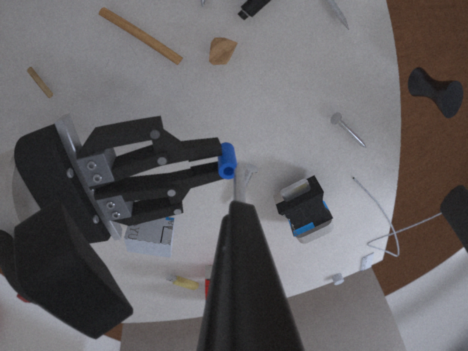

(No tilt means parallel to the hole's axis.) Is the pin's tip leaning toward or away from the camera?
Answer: It's leaning toward the camera.
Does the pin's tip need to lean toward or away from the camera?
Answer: It needs to lean away from the camera.
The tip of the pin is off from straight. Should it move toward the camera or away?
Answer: away
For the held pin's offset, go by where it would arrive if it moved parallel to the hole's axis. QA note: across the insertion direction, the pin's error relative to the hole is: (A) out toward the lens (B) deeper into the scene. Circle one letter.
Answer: A
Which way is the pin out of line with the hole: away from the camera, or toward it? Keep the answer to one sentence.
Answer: It is out of line toward the camera.
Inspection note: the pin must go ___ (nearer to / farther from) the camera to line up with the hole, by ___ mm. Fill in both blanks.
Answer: Farther from, 5.6 mm
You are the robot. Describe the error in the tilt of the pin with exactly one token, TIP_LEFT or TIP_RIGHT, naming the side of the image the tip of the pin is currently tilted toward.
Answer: TIP_RIGHT
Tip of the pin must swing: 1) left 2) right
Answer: 1
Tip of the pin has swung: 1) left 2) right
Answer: 2
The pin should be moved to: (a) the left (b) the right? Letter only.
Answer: a
